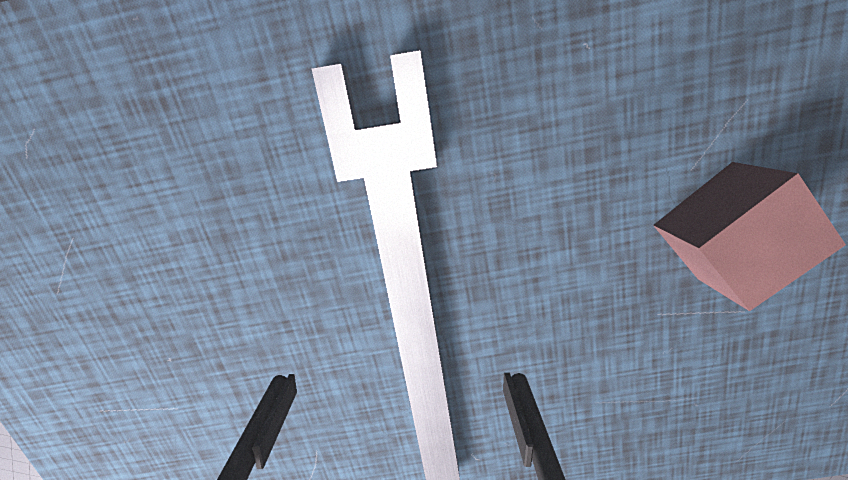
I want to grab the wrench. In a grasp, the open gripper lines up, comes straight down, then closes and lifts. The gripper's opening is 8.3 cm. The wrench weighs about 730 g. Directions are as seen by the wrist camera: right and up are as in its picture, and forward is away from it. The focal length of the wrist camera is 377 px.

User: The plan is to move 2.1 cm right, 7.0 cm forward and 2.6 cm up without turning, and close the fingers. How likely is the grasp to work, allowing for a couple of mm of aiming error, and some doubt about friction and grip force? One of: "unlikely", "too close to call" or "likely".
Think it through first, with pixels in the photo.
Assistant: Open fingertips: (373, 293) and (514, 292)
Their height above the table: 0.3 cm
Way in: clear.
The fingers overlap it by 1.1 cm from their tips.
Width at the pads: 2.3 cm
Once gripped, the pads press on it about 5° from head-on.
Weight: about 730 g
Center of mass: (410, 294), 0.2 cm horizontally from the middle of where it's gripped
The pads can hold that.
Answer: likely

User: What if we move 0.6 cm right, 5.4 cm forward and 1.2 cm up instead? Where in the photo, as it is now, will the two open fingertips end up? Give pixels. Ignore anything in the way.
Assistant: (340, 324) and (493, 322)

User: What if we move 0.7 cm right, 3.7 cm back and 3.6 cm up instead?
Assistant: (278, 308) and (551, 306)

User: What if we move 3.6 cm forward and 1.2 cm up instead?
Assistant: (320, 332) and (488, 330)

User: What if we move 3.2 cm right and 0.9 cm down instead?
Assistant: (375, 404) and (582, 402)

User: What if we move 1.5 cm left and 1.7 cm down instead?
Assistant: (259, 425) and (466, 424)

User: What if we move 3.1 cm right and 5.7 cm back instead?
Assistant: (342, 468) and (673, 465)

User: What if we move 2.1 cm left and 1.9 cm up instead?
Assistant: (244, 335) and (451, 334)

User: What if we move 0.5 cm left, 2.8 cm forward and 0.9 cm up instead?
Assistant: (306, 342) and (480, 340)
